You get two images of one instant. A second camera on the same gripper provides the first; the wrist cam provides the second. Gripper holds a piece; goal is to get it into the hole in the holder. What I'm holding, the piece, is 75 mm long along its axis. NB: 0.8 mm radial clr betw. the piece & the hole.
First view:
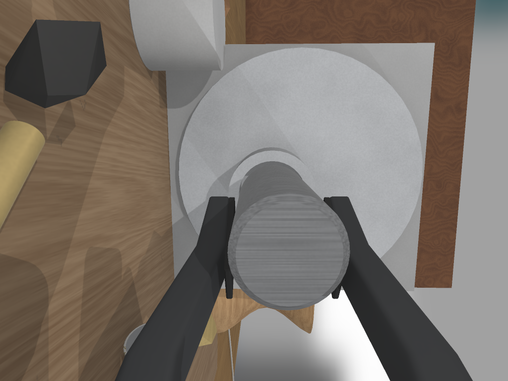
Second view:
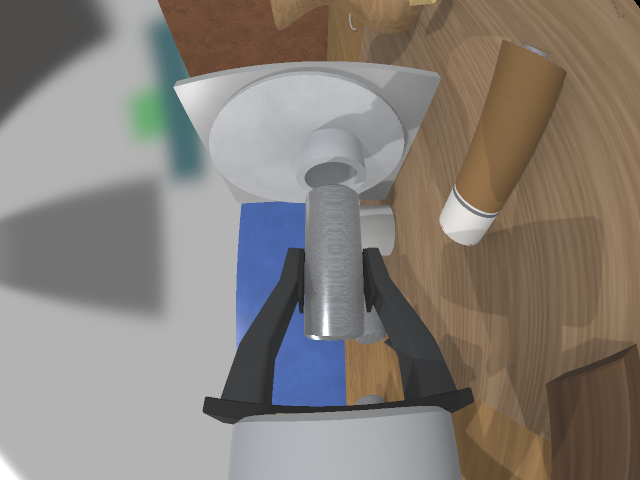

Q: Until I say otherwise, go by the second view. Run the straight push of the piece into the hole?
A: Yes. It's lined up and straight, so push it straight in.
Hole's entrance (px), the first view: (272, 194)
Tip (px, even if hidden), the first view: (273, 198)
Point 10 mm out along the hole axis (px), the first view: (272, 199)
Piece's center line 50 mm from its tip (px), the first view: (281, 227)
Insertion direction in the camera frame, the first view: [0.03, -0.19, 0.98]
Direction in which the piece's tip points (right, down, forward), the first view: [0.00, -0.16, 0.99]
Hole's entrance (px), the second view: (331, 178)
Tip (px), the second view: (332, 195)
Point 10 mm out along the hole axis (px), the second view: (332, 192)
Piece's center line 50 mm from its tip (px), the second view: (333, 286)
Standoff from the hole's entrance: 11.2 mm
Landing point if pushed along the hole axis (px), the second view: (330, 178)
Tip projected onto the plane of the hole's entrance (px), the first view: (272, 193)
